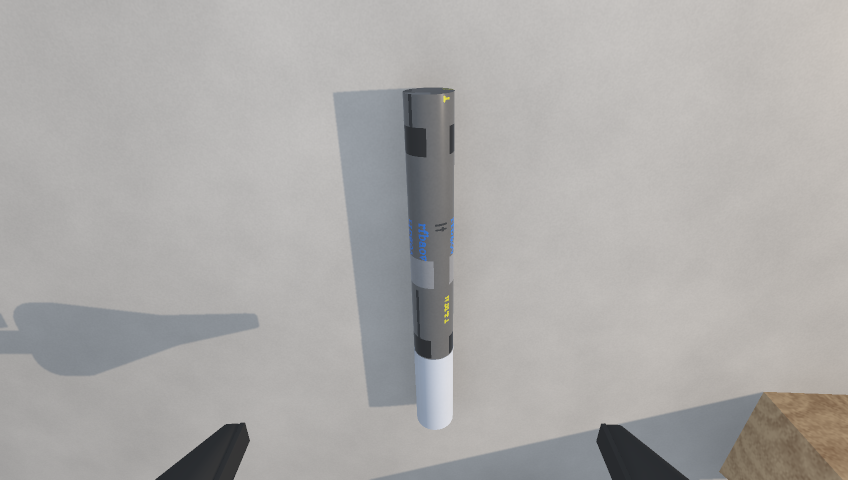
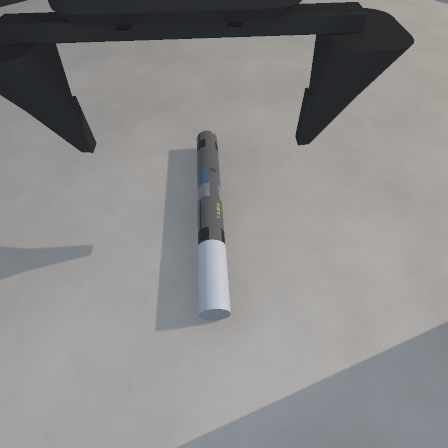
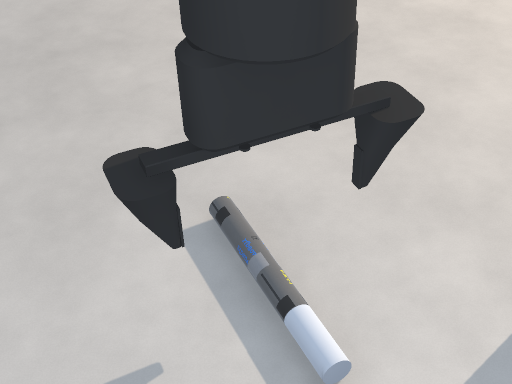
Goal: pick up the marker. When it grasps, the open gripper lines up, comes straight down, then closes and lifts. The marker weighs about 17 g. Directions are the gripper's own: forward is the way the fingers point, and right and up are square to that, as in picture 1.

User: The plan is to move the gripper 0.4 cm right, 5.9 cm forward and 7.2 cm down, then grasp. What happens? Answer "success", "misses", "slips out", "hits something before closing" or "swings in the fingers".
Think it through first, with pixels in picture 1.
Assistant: Open fingertips: (330, 431) and (531, 431)
Their height above the table: 0.7 cm
Way in: clear.
Between the pads: nothing. They close 0.8 cm to the side of it.
Answer: misses

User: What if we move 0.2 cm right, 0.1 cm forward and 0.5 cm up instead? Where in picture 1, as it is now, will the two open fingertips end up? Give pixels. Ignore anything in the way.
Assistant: (253, 414) and (607, 415)

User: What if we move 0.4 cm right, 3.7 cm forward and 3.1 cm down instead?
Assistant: (309, 405) and (557, 406)

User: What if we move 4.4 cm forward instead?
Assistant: (293, 326) and (553, 327)

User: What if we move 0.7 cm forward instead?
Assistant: (257, 408) and (588, 408)
